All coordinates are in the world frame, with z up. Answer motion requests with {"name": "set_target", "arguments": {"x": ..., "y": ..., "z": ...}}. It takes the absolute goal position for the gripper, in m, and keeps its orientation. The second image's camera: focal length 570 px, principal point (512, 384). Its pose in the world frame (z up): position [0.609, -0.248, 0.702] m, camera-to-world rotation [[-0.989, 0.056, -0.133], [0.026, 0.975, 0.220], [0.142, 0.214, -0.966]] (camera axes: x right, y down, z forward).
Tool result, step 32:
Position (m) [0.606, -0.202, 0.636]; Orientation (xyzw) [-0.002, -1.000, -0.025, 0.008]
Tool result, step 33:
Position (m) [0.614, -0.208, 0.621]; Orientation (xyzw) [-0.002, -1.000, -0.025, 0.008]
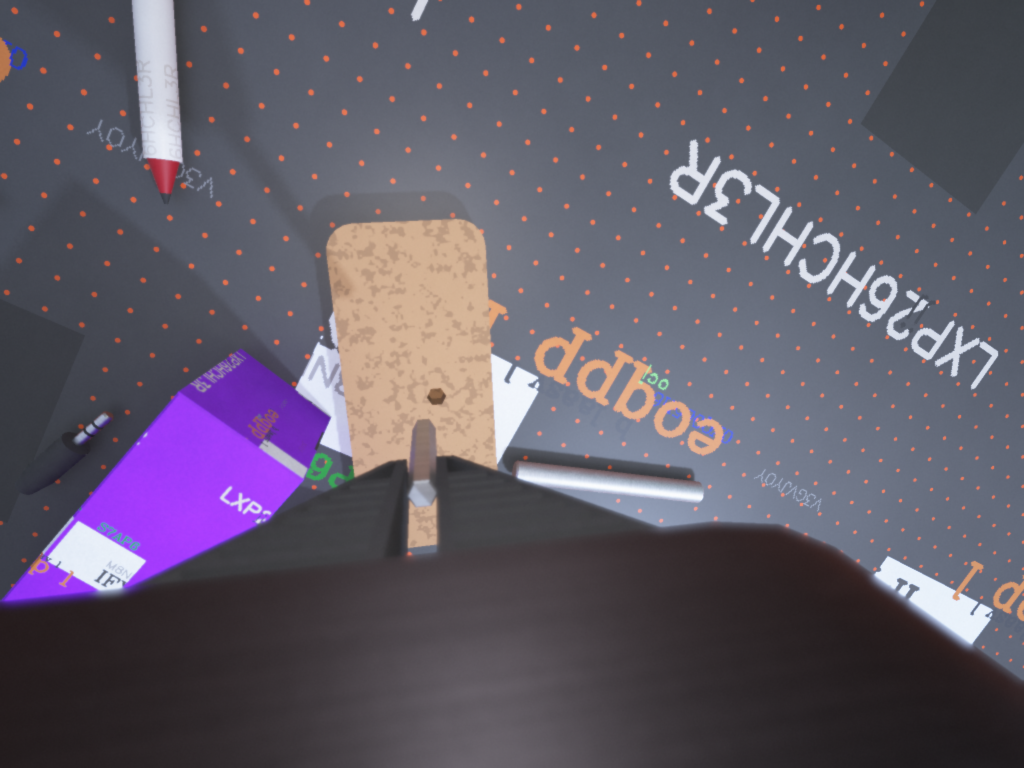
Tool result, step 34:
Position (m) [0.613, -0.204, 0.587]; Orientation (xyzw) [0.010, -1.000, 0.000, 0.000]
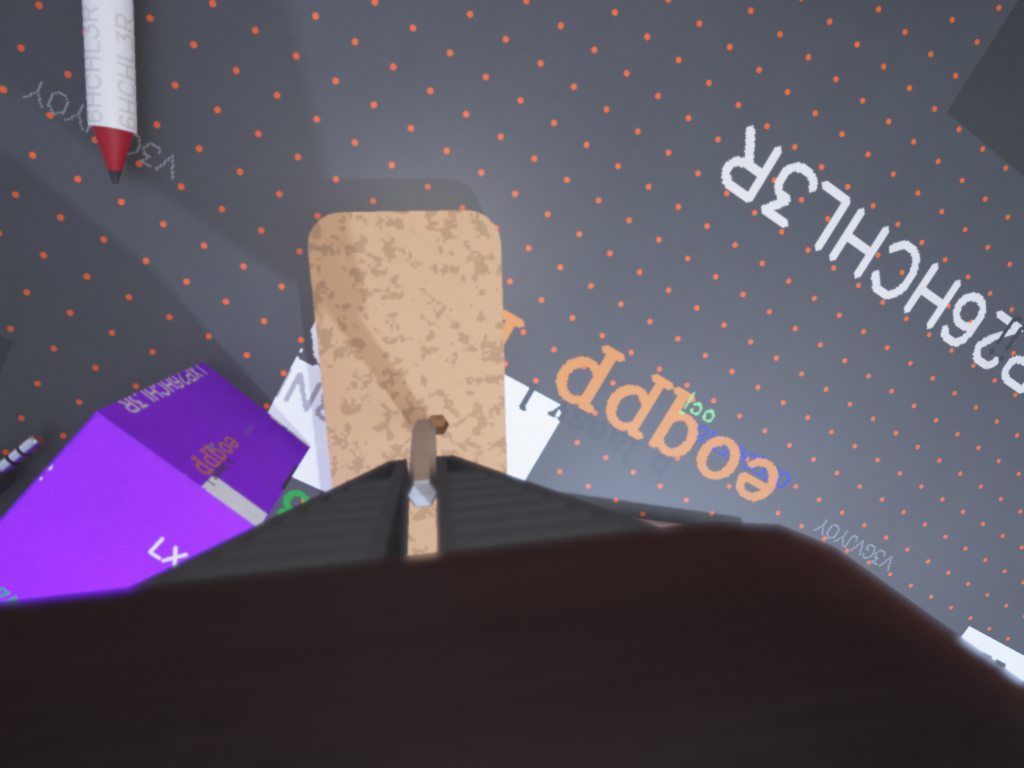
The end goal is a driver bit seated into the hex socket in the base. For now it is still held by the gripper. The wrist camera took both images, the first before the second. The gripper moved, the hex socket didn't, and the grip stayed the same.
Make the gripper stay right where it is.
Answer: {"name": "set_target", "arguments": {"x": 0.613, "y": -0.204, "z": 0.587}}
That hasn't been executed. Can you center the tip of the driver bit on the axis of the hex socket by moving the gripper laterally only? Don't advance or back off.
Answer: {"name": "set_target", "arguments": {"x": 0.609, "y": -0.204, "z": 0.587}}
